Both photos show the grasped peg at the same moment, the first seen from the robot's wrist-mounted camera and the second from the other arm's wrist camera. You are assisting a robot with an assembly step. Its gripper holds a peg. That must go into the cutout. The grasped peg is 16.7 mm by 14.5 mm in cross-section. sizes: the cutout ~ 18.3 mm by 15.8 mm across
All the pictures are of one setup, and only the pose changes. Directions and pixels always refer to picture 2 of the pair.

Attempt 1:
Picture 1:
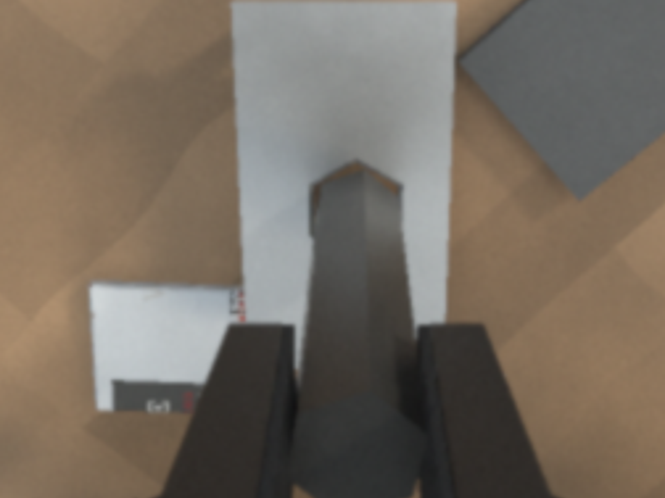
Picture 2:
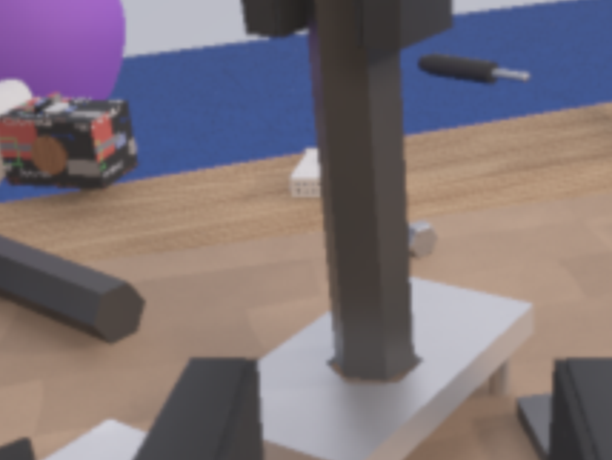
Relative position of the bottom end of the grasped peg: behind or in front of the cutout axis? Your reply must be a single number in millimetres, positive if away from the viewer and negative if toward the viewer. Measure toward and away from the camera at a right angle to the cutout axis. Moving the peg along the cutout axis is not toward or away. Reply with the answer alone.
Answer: -0.2
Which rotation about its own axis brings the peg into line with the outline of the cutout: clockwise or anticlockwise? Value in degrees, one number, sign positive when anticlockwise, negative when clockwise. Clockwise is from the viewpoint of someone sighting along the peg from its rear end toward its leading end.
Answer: 10
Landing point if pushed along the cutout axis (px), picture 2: [374, 362]
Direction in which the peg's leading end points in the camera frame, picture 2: [0.04, 0.89, 0.46]

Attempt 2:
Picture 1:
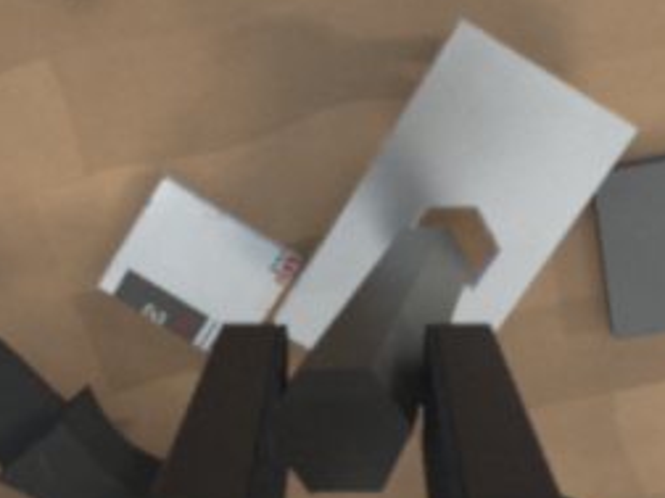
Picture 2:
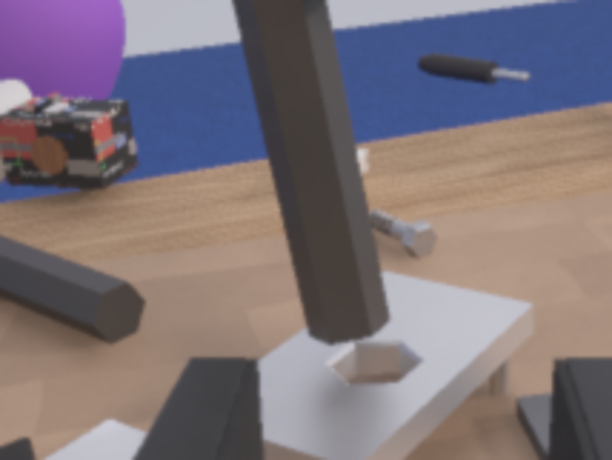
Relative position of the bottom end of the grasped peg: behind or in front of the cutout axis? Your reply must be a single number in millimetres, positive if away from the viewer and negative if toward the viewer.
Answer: -0.2
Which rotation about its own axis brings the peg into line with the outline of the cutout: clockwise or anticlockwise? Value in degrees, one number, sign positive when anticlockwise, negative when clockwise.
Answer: -7
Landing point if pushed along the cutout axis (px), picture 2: [352, 363]
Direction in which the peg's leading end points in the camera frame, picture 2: [0.18, 0.92, 0.34]

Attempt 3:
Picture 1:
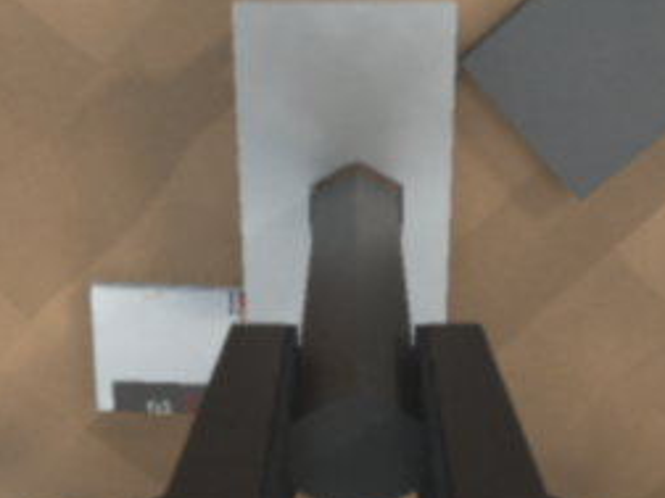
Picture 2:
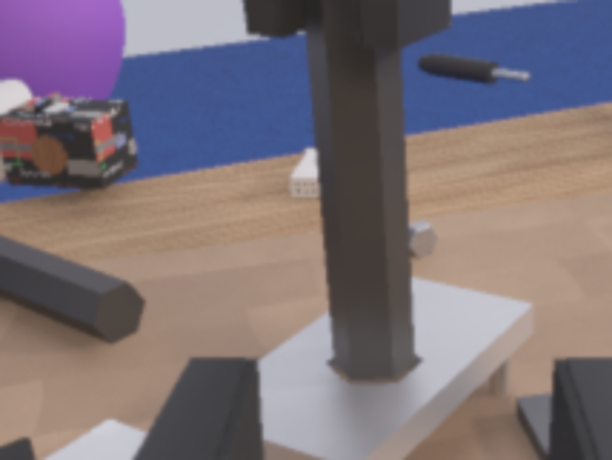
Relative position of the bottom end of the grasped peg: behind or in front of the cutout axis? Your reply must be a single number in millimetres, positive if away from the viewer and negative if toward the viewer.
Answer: 0.0
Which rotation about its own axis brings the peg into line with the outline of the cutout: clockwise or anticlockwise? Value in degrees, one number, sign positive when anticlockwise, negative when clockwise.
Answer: 0
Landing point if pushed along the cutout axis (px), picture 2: [374, 361]
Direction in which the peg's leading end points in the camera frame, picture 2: [0.04, 0.89, 0.46]

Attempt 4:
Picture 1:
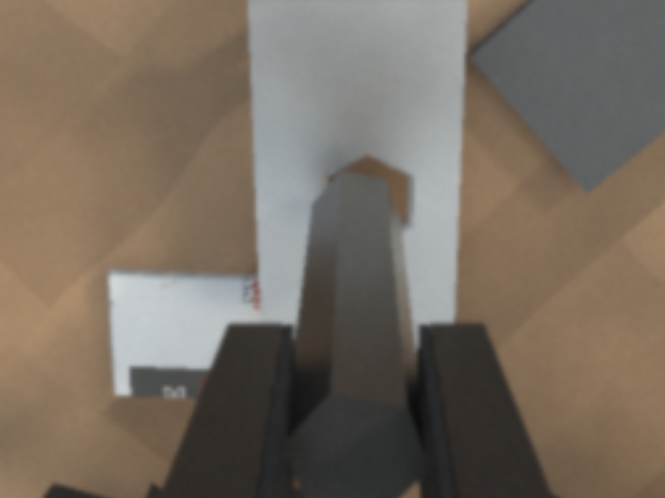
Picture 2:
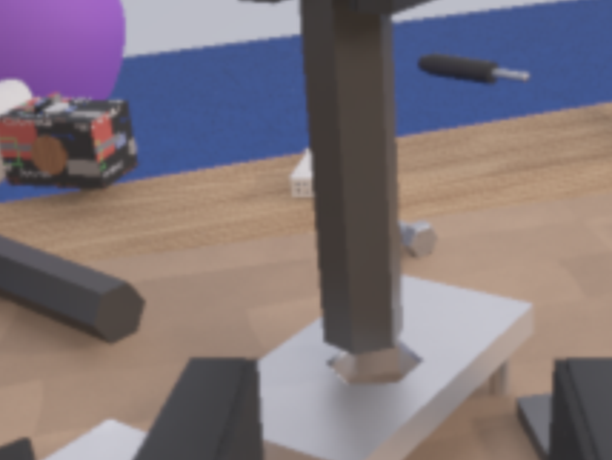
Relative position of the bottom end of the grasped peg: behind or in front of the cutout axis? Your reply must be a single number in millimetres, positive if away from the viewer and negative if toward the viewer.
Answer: 1.2
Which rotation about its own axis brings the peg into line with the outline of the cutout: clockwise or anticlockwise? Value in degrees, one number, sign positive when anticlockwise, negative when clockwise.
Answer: -19
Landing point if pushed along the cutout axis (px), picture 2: [365, 359]
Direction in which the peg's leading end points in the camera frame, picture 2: [0.03, 0.89, 0.45]
